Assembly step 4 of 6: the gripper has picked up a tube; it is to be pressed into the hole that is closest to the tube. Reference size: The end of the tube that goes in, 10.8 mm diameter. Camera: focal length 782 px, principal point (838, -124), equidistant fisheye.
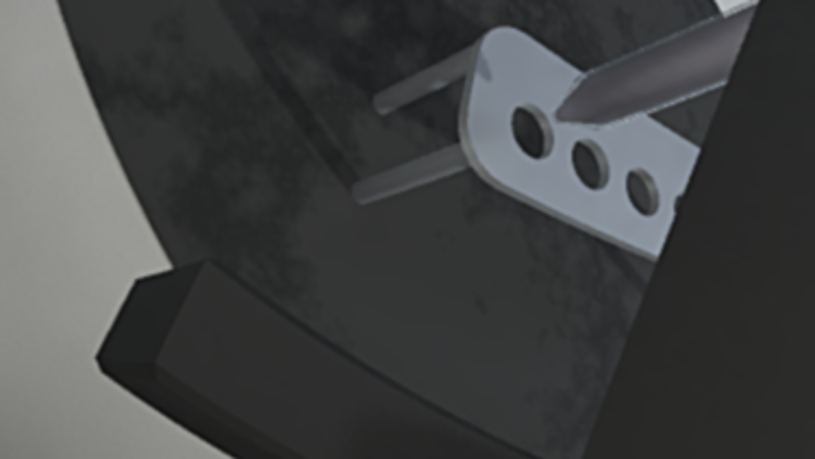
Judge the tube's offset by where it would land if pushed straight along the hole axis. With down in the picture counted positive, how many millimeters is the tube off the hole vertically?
-1.0 mm
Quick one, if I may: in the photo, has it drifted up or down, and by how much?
Up, 1.0 mm
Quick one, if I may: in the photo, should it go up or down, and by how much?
Down, 1.0 mm
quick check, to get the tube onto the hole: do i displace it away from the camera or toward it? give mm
away from the camera, 1.7 mm
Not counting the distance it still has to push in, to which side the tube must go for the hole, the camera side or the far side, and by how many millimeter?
To the far side, 1.7 mm.
